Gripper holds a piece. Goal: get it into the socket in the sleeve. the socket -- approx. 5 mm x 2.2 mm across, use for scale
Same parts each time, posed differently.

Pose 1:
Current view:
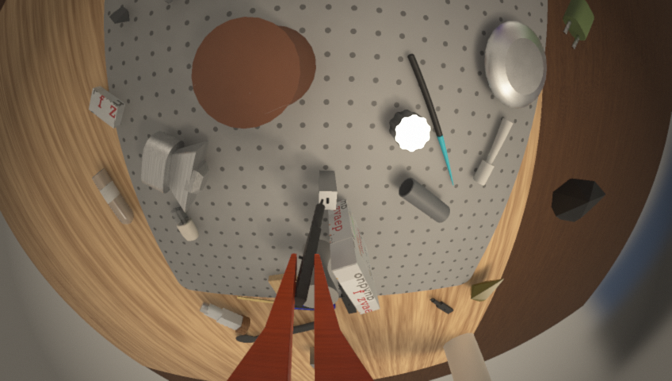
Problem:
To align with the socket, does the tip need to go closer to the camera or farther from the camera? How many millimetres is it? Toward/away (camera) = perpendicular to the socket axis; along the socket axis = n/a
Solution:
7.0 mm farther
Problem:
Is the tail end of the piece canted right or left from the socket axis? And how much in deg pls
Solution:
10 degrees left
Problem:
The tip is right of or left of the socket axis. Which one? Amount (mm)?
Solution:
3.8 mm left

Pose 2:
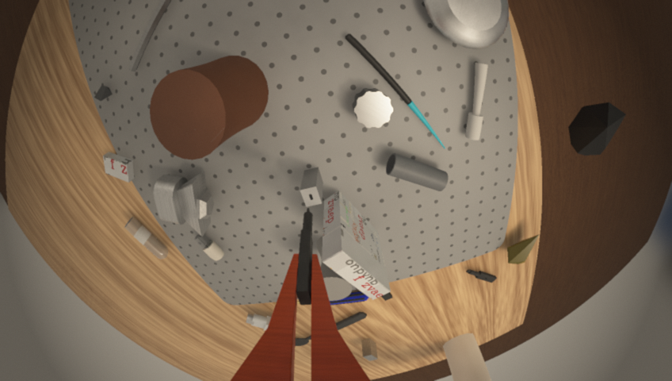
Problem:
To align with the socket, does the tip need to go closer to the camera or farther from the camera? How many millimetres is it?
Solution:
1.2 mm farther
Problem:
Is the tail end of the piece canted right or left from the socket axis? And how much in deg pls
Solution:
2 degrees right
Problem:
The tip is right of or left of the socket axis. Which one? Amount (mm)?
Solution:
0.5 mm left

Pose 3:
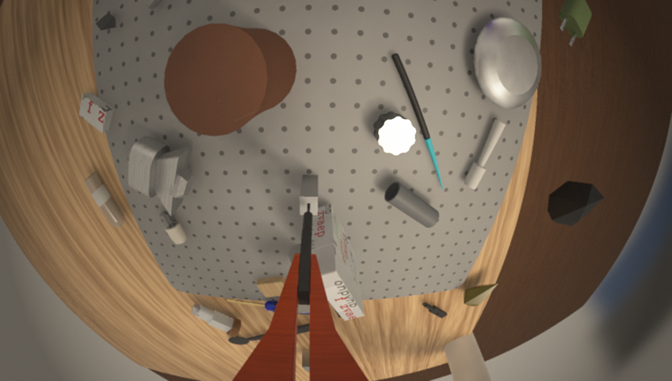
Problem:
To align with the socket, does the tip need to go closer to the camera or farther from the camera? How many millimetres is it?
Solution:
0.0 mm
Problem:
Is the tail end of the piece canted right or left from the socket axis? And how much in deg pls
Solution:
0 degrees
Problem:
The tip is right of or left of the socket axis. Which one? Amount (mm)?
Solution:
0.0 mm

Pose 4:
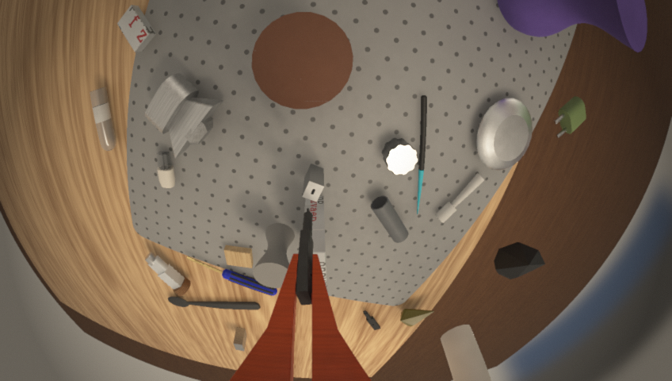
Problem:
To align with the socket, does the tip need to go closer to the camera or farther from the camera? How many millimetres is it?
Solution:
2.3 mm farther
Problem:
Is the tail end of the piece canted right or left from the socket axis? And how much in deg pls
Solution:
0 degrees
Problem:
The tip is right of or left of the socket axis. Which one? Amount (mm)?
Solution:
2.4 mm left

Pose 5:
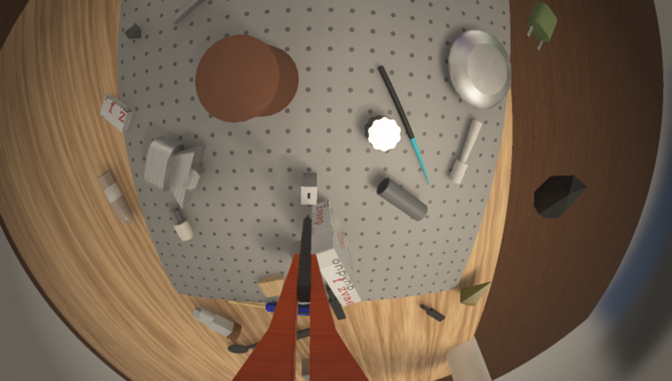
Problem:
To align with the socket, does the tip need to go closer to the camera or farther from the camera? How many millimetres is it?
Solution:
2.6 mm closer
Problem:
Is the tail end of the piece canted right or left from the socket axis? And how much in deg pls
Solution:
0 degrees
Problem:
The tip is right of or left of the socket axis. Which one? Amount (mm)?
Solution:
0.2 mm right

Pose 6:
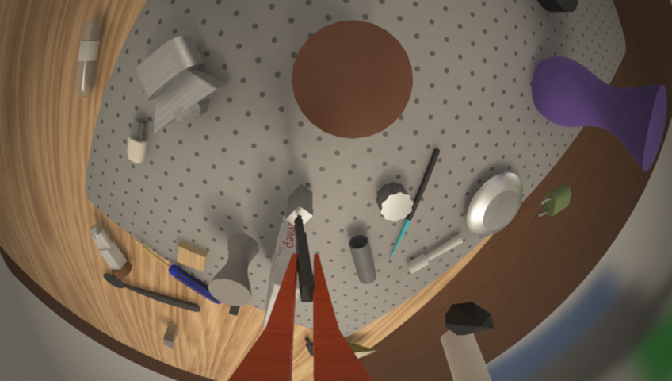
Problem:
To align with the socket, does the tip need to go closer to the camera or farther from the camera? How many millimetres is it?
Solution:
2.2 mm farther
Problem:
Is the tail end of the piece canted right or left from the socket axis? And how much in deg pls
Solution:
5 degrees right
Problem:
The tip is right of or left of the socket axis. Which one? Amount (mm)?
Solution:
0.6 mm left

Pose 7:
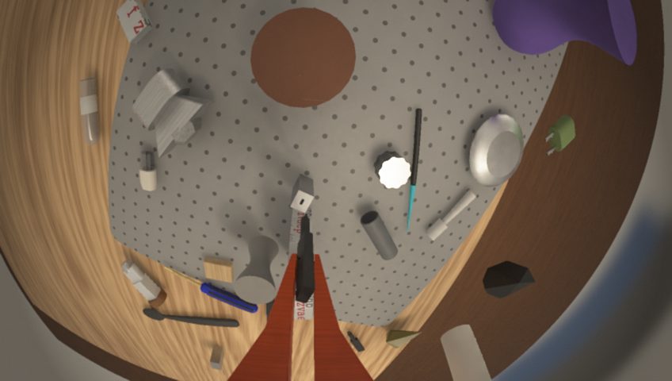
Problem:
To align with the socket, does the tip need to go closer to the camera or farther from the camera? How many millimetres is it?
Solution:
2.1 mm closer
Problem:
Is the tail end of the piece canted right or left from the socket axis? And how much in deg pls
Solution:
0 degrees
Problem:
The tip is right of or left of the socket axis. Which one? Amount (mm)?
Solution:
2.5 mm right

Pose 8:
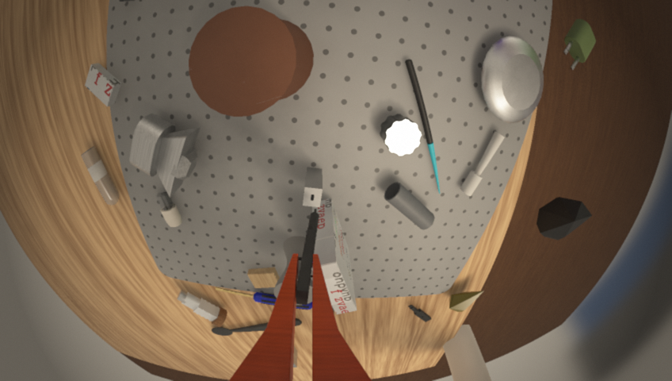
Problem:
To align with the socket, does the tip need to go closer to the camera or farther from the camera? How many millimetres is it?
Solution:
3.6 mm closer
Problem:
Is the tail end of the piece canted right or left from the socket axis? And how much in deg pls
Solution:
5 degrees left
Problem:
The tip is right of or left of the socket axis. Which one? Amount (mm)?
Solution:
2.3 mm right
